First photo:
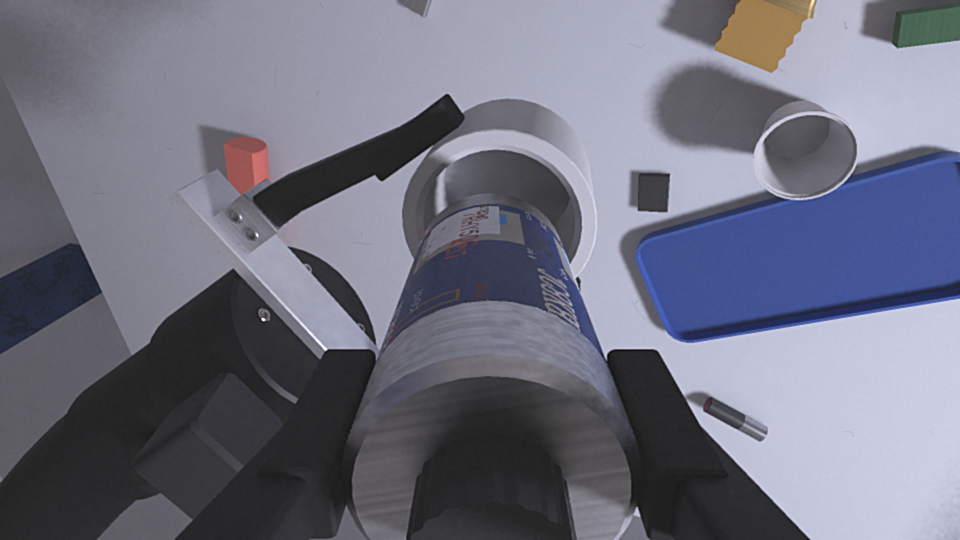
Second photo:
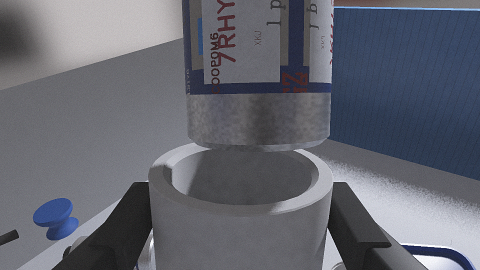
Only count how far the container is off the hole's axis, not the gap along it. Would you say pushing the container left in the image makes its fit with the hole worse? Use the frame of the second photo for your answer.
No
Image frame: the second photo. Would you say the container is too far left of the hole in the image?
No
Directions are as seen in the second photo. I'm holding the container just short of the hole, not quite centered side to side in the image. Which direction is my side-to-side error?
Rightward.
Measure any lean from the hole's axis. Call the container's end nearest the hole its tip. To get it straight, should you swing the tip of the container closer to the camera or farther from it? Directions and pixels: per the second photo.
farther
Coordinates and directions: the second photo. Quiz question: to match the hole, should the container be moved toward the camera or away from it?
Away from it
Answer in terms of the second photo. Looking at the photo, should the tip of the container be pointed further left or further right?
It should be pointed further left.
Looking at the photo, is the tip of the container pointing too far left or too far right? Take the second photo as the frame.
It's pointing too far right.
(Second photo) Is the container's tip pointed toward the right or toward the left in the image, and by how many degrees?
Toward the right, 2°
